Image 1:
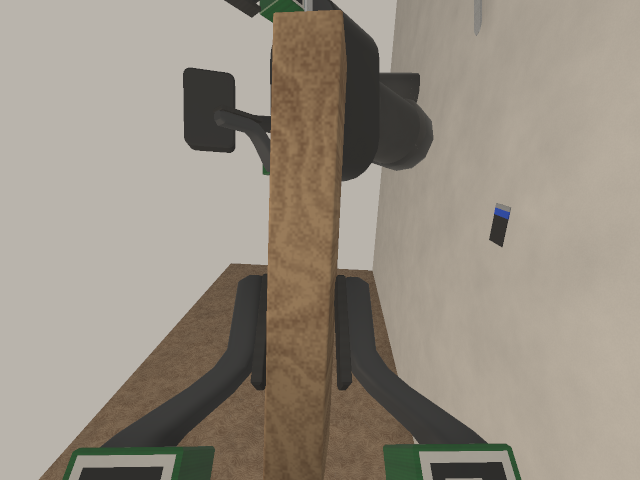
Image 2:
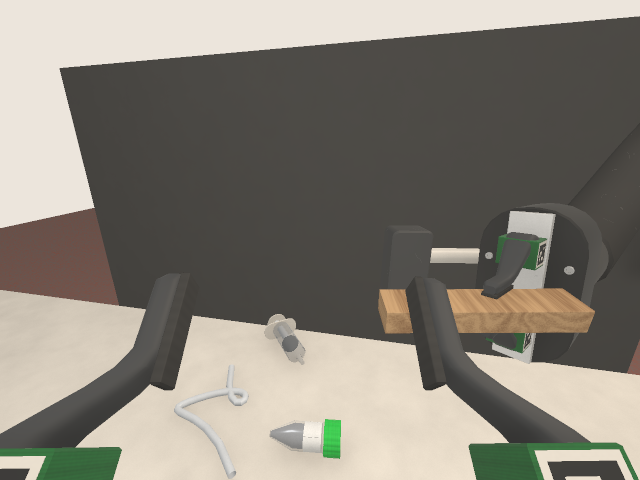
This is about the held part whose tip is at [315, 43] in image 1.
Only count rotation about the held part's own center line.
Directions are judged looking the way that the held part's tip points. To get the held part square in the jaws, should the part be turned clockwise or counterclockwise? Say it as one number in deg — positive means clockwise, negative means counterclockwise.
+10
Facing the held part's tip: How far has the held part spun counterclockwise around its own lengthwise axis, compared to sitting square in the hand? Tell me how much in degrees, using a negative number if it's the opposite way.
-10
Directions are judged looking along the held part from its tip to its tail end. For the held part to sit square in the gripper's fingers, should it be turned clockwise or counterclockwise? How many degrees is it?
Counterclockwise, 10°
